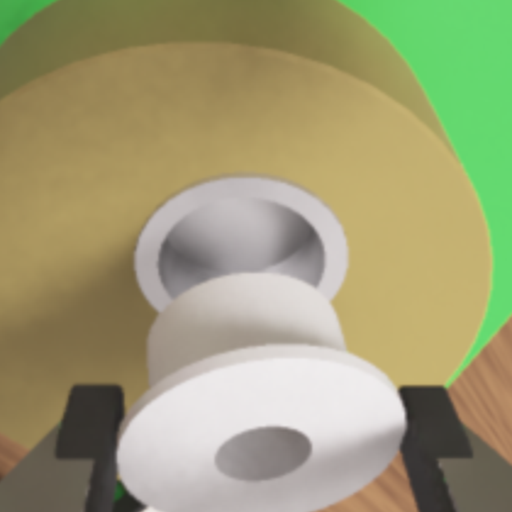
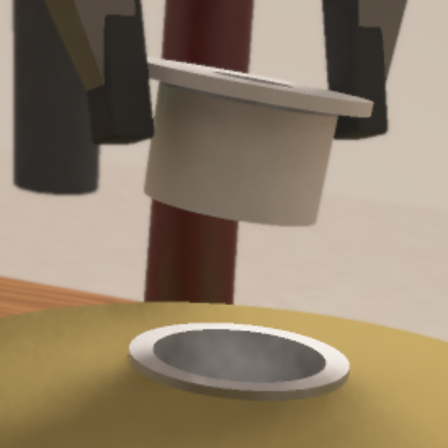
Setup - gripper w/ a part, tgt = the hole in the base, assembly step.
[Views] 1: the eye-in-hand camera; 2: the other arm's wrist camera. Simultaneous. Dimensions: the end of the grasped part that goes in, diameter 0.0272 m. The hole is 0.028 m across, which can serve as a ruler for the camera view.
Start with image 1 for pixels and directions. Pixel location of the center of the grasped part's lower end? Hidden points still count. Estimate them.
[243, 344]

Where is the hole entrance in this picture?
[241, 265]

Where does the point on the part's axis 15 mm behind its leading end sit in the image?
[259, 430]

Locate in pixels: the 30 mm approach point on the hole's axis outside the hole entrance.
[251, 406]

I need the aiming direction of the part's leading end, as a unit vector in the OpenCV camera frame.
[-0.11, -0.82, 0.57]

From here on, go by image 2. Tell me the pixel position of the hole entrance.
[239, 354]

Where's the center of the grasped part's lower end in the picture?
[230, 205]

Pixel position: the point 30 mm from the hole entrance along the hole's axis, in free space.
[257, 162]

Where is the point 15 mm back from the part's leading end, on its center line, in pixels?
[247, 105]

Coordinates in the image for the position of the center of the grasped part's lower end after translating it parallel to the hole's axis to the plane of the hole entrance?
[218, 345]

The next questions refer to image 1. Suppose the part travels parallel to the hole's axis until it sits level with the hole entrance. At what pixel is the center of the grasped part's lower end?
[237, 243]

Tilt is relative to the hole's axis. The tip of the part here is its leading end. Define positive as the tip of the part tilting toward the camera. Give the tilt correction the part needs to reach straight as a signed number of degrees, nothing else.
-2.0

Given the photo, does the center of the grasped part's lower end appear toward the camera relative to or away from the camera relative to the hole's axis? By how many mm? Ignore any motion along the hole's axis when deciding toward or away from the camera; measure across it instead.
Toward, 4.9 mm

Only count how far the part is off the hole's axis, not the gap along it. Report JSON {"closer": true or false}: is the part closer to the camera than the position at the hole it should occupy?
{"closer": true}

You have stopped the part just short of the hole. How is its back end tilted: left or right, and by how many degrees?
Right, 5.0°

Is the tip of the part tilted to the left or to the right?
The tip is tilted to the left.

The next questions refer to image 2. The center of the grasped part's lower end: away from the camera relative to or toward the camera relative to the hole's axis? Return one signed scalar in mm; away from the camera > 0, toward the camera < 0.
3.5

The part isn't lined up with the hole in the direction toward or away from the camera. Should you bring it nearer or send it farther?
Nearer
